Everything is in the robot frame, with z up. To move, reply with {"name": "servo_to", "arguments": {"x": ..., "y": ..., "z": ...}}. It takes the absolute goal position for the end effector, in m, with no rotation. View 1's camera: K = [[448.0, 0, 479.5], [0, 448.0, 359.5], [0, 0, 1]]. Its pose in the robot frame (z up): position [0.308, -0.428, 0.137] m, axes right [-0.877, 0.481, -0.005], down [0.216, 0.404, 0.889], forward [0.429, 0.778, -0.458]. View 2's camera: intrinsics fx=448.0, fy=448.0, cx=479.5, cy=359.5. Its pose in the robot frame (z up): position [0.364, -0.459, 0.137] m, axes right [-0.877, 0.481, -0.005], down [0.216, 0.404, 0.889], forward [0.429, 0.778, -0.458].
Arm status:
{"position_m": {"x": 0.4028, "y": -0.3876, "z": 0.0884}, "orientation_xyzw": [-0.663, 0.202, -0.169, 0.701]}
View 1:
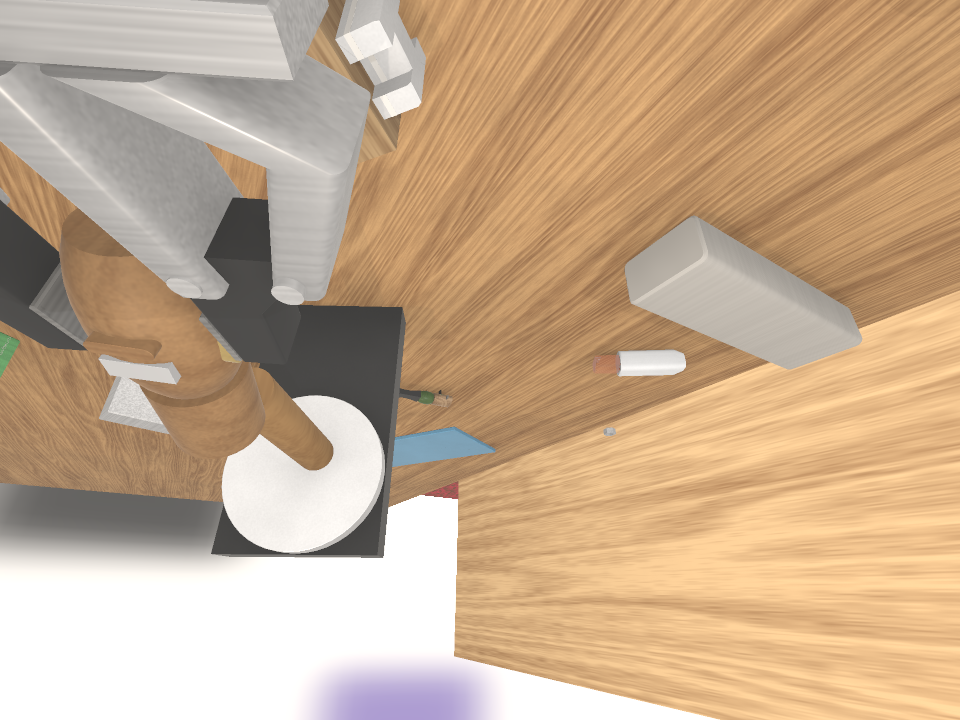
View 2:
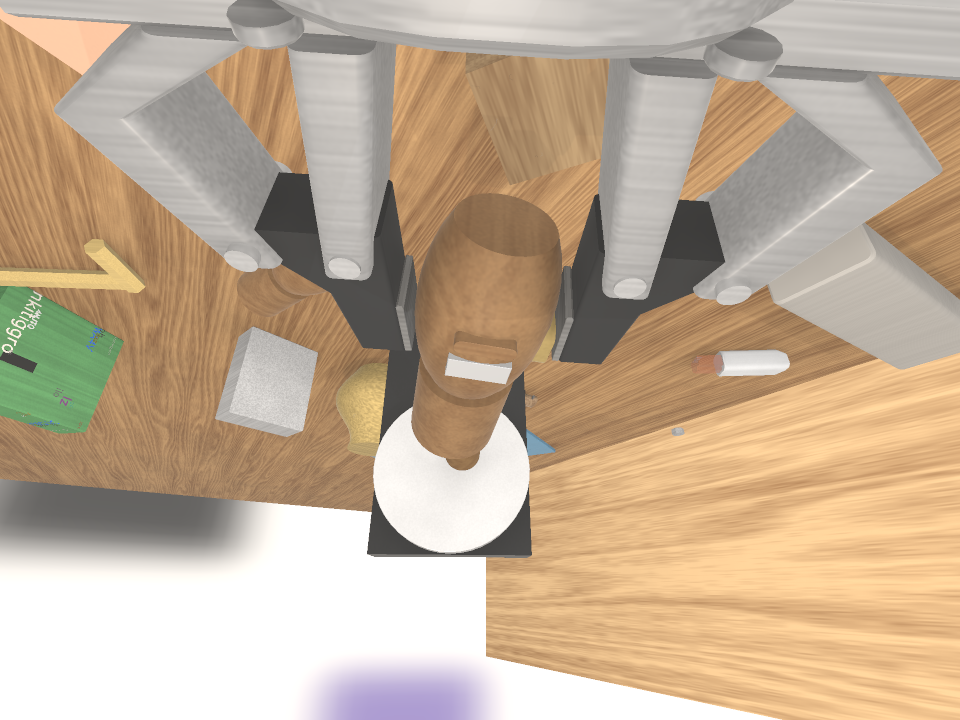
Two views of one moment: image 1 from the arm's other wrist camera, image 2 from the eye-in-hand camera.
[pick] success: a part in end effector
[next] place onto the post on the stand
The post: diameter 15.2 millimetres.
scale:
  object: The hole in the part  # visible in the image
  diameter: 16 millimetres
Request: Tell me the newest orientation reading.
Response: [-0.663, 0.202, -0.169, 0.701]

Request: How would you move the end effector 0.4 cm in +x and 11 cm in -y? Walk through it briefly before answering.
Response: Now at {"x": 0.4028, "y": -0.3876, "z": 0.0884}
Move by {"x": 0.0040, "y": -0.1100, "z": 0.0000}
x: 0.4028 + 0.0040 = 0.4068
y: -0.3876 - 0.1100 = -0.4976
z: 0.0884 + 0.0000 = 0.0884
Final answer: {"name": "servo_to", "arguments": {"x": 0.4068, "y": -0.4976, "z": 0.0884}}
